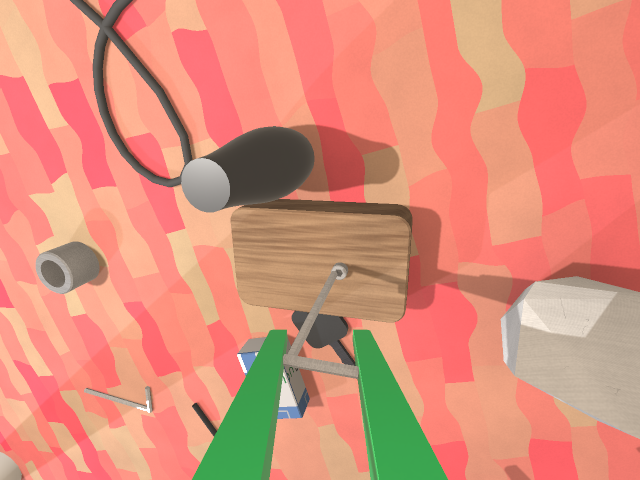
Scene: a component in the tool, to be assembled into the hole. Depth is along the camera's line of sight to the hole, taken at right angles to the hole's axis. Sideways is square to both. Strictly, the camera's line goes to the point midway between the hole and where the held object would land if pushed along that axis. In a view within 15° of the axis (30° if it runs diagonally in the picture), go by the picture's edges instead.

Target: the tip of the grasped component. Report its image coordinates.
[334, 273]
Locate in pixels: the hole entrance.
[338, 273]
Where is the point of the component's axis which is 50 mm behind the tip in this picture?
[299, 340]
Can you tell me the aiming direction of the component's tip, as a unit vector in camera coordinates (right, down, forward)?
[0.26, -0.35, 0.90]
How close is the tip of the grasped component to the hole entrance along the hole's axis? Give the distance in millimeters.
6.6 mm
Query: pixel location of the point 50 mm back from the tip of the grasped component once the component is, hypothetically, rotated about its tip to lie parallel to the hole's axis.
[299, 336]
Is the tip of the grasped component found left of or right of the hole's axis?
Left
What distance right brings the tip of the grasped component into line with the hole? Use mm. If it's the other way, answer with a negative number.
1.6
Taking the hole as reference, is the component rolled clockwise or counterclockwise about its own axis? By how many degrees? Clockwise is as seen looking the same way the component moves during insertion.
Can't tell exactly from this view: somewhere between 25 degrees clockwise and 11 degrees counterclockwise. A closer look or another angle would help.
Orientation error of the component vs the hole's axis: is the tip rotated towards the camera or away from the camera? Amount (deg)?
Towards, 1 degree
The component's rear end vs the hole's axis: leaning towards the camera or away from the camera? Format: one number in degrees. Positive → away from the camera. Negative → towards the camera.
1
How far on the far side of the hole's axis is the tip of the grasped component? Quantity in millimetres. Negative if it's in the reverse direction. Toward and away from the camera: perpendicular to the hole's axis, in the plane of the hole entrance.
-2.0
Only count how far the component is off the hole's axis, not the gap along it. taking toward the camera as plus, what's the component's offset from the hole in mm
+2.0 mm
